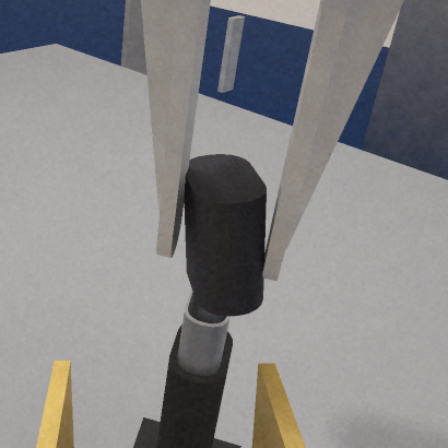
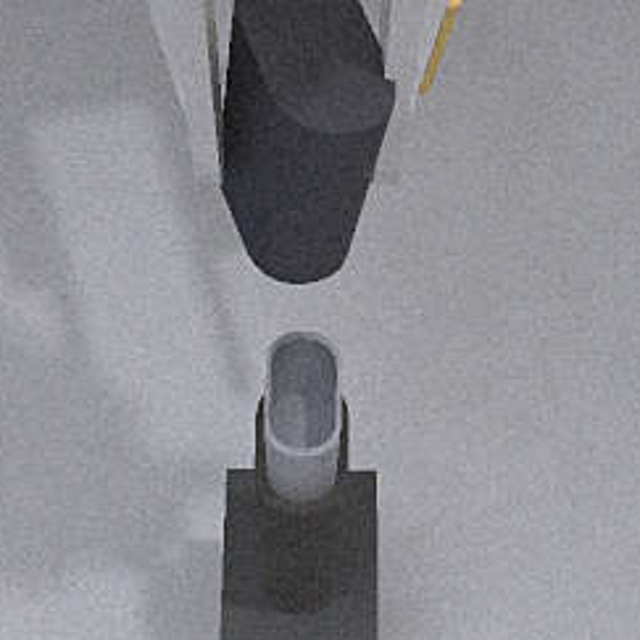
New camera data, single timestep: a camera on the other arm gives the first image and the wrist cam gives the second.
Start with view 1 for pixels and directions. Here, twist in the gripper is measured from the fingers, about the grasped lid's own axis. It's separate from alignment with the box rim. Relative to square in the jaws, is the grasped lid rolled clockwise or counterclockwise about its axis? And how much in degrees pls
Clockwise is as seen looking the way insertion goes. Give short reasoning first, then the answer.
Across its lower end, its midline runs from (191, 287) to (254, 280)
Square in the fingers, that would run from (191, 280) to (256, 286)
So it's rolled about 21° counterclockwise
Final answer: counterclockwise, 21°

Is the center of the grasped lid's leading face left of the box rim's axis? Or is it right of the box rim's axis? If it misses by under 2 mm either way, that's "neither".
right

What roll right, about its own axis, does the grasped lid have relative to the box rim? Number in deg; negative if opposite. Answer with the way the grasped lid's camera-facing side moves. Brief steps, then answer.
Across its lower end, its midline runs from (191, 287) to (254, 280)
Matched to the box rim, that would run from (191, 280) to (256, 287)
So it's rolled about 22° right
Final answer: +22

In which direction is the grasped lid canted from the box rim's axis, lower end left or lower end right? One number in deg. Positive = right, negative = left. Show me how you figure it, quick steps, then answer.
Lower end at (223, 283)
30 mm back along its center line: (222, 183)
If it were straight, that would be at (240, 185)
The difference has a component of 18.3 px left
At about 4.12 px/mm, that's 18.3 / 4.12 = 4.4 mm
Its back end leans asin(4.4 / 30) = 8° that way, so its lower end points right
Final answer: +8

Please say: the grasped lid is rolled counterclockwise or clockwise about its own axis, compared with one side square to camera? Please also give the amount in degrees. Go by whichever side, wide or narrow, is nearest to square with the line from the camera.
counterclockwise, 13°

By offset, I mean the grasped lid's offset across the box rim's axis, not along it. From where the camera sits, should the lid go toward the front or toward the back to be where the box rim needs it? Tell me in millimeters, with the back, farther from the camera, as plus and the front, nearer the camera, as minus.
+21.0 mm

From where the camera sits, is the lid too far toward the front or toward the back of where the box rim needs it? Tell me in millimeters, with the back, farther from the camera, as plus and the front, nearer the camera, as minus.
-21.0 mm

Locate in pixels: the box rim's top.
(210, 300)

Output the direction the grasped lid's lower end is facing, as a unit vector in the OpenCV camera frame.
[0.09, 0.90, 0.43]

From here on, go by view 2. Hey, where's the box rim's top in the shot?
(302, 392)

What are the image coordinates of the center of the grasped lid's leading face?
(282, 209)

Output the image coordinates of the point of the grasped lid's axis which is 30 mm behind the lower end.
(313, 54)

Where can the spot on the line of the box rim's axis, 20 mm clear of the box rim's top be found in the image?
(303, 329)

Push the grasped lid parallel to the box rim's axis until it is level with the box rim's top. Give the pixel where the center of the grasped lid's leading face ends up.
(284, 292)

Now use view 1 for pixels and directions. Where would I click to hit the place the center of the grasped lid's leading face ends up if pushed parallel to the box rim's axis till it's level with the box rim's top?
(211, 346)
